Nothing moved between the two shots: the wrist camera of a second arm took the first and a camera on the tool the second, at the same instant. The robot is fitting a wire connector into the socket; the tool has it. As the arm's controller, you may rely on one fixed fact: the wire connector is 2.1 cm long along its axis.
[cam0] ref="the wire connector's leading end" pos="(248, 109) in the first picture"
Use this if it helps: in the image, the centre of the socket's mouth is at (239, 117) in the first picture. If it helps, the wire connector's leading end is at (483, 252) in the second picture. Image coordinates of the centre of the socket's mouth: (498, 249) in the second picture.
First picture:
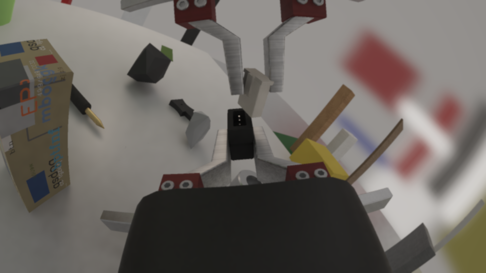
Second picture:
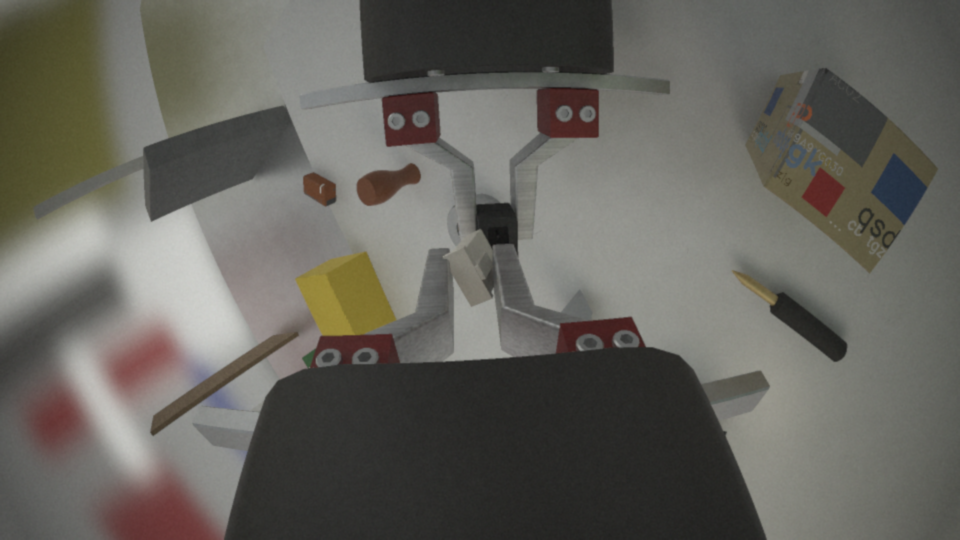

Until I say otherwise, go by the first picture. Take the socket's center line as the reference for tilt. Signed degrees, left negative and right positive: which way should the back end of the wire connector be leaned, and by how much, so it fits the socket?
-15°
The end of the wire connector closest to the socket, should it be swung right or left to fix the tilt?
It should be swung right.
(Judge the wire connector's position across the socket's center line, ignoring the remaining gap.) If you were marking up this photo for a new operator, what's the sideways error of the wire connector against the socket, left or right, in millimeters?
Right, 5.6 mm
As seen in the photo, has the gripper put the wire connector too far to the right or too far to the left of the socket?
It has put it too far to the right.
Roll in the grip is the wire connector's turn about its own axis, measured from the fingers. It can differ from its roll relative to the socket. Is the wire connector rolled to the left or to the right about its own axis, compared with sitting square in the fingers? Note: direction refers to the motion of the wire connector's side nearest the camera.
Right
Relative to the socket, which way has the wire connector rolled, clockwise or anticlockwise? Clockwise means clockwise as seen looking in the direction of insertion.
Anticlockwise
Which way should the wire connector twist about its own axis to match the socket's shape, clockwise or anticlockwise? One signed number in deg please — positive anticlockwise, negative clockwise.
-26
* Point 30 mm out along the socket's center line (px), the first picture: (235, 67)
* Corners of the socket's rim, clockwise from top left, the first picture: (232, 111), (244, 110), (246, 125), (233, 126)
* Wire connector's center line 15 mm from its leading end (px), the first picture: (255, 85)
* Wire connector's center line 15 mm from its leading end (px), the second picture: (472, 270)
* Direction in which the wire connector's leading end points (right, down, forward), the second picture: [0.23, -0.38, 0.90]
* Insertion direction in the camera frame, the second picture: [-0.04, -0.39, 0.92]
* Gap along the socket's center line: 0.53 cm
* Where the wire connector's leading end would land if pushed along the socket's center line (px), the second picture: (482, 247)
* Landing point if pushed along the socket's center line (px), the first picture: (249, 117)
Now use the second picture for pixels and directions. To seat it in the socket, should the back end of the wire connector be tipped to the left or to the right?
right
